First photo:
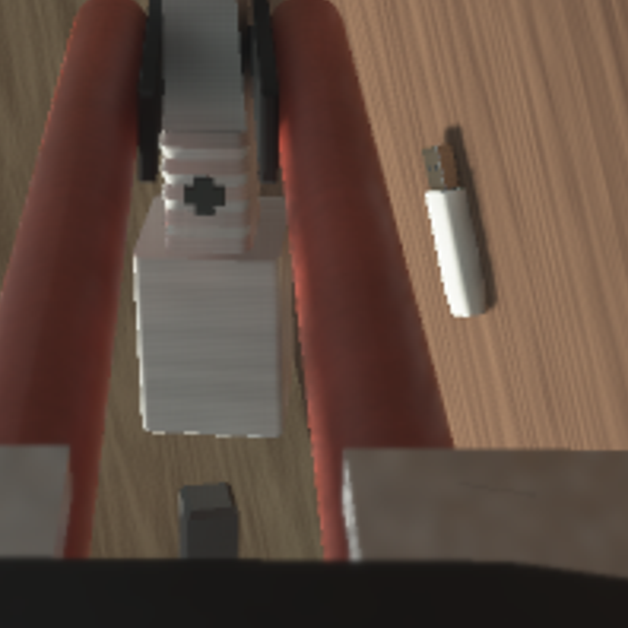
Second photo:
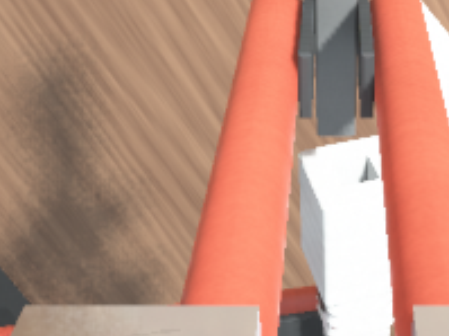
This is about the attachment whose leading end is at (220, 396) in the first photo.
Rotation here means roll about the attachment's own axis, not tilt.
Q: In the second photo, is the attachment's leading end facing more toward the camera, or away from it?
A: Toward
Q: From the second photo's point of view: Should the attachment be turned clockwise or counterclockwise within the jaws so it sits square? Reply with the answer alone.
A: Clockwise
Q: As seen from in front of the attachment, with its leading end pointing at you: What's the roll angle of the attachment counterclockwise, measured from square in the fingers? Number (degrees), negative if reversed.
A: +7.5
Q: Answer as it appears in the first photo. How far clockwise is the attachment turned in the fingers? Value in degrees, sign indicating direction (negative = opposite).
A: +7.5
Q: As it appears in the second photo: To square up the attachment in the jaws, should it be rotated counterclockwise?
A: No
